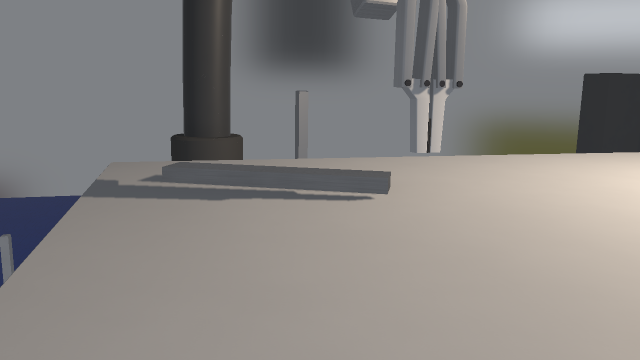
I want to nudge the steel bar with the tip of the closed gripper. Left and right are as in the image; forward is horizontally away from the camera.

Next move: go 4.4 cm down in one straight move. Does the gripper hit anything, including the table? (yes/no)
yes
